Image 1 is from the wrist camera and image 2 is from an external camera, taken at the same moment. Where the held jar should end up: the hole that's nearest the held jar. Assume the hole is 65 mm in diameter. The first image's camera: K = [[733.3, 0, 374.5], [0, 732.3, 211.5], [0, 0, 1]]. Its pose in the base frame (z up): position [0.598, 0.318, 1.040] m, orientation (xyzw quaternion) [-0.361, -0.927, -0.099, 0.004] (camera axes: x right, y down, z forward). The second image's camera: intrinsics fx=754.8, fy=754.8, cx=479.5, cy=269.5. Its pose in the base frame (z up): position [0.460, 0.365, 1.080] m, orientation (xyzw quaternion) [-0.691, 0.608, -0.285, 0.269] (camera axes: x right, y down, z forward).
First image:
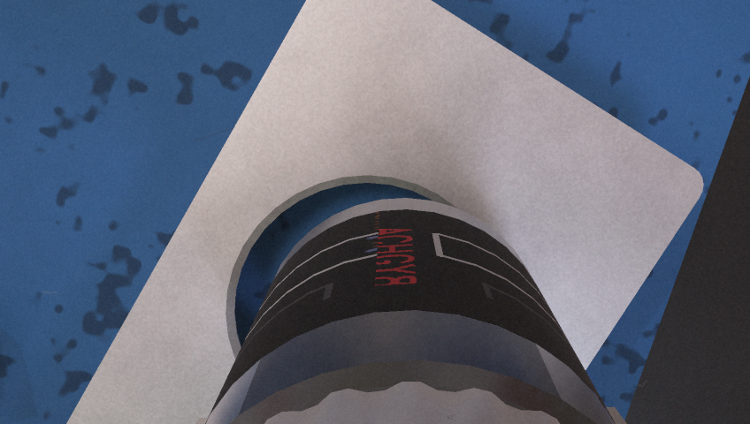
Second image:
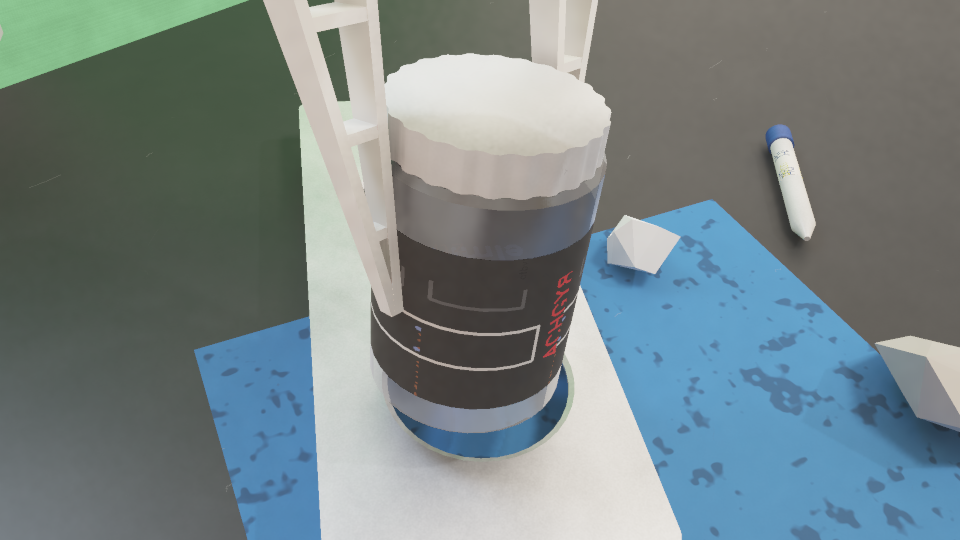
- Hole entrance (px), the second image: [478, 377]
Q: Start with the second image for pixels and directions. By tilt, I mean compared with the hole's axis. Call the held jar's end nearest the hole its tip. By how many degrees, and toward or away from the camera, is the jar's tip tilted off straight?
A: 7 degrees, toward the camera.
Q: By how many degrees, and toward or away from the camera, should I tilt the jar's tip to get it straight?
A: 7 degrees, away from the camera.
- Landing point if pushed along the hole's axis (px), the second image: [462, 387]
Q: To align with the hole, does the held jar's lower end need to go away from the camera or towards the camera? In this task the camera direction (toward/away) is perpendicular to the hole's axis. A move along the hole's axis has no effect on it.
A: Away
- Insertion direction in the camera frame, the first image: [-0.08, -0.18, 0.98]
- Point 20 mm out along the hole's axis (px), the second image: [482, 340]
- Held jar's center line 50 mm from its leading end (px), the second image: [479, 244]
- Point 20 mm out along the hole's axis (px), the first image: [371, 340]
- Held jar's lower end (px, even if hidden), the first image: [402, 330]
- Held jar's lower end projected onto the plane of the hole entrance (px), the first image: [395, 311]
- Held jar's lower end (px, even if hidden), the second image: [464, 363]
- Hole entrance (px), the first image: [365, 312]
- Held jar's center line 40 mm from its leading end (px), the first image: [405, 418]
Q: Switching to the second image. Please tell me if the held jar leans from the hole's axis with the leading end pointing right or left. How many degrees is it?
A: Left, 1 deg
